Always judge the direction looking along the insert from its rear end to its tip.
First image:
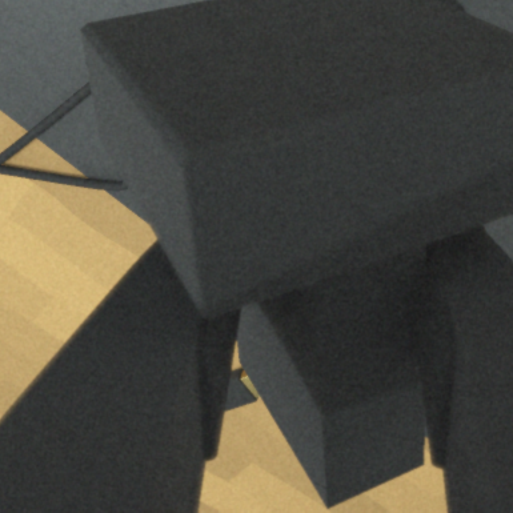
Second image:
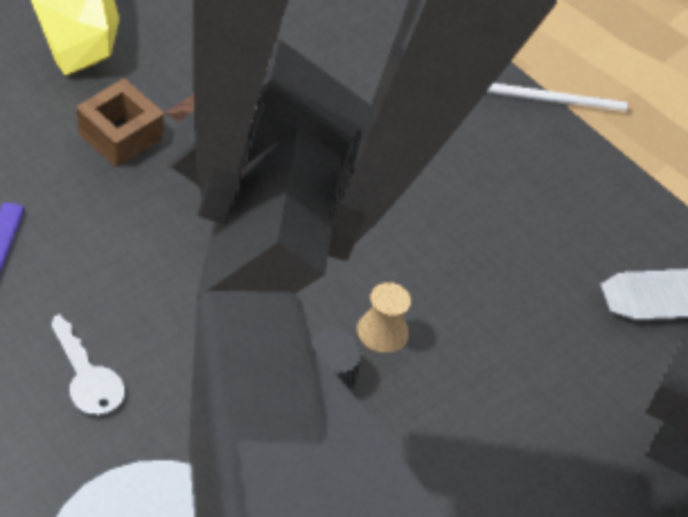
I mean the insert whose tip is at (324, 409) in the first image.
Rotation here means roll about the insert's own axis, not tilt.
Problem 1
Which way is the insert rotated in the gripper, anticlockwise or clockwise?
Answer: Anticlockwise
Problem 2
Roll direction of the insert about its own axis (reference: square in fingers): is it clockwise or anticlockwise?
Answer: Anticlockwise
